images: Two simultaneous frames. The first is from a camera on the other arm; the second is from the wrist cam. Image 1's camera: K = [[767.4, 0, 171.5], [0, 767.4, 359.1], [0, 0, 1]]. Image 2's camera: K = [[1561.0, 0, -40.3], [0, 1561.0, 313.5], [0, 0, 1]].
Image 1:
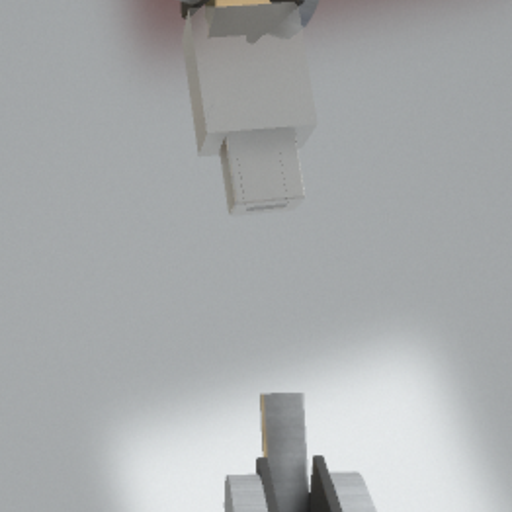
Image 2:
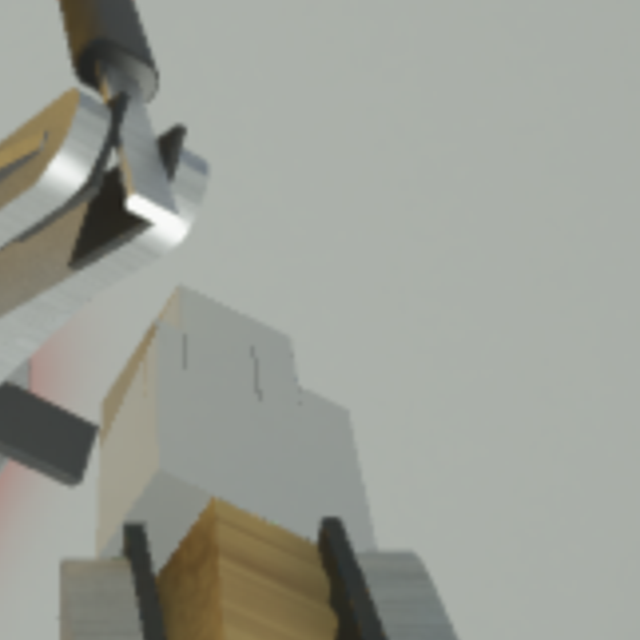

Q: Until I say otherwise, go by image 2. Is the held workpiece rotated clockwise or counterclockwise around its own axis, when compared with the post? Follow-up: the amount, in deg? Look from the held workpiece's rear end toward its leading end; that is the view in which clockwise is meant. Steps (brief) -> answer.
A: Across its leading end, its midline runs from (161, 309) to (274, 363)
Matched to the post, that would run from (164, 305) to (271, 367)
So it's rolled about 5° counterclockwise
So: 5° counterclockwise

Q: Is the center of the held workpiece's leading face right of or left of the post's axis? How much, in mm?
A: 2.9 mm right

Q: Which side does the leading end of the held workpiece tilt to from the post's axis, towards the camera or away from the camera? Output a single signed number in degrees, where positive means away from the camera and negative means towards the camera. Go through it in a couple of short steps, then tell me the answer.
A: Leading end at (218, 336)
30 mm back along its center line: (233, 516)
If it were straight, that would be at (274, 520)
The difference has a component of 12.6 px towards the camera
At about 9.36 px/mm, that's 12.6 / 9.36 = 1.3 mm
Its rear end leans asin(1.3 / 30) = 2° that way, so its leading end points away from the camera
So: 2

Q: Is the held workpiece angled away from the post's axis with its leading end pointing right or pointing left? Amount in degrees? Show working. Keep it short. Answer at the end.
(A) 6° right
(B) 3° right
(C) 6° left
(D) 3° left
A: Leading end at (218, 336)
30 mm back along its center line: (233, 516)
If it were straight, that would be at (274, 520)
The difference has a component of 38.5 px left
At about 12.01 px/mm, that's 38.5 / 12.01 = 3.2 mm
Its rear end leans asin(3.2 / 30) = 6° that way, so its leading end points right
So: A

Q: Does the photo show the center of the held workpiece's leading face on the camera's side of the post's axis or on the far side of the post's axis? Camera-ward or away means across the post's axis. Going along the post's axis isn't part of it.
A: Camera's side

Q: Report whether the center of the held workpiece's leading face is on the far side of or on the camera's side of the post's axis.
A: Camera's side
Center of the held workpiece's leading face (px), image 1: (266, 207)
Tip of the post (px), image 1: (281, 393)
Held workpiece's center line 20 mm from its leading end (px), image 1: (250, 104)
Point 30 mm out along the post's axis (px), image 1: (272, 224)
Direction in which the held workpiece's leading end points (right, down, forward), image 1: [0.13, 0.98, -0.13]
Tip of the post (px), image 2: (154, 213)
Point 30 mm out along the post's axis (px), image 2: (190, 342)
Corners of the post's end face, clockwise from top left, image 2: (133, 194), (183, 221), (175, 232), (125, 205)
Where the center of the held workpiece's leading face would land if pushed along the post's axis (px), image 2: (172, 187)
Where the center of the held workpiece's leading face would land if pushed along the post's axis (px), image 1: (276, 396)
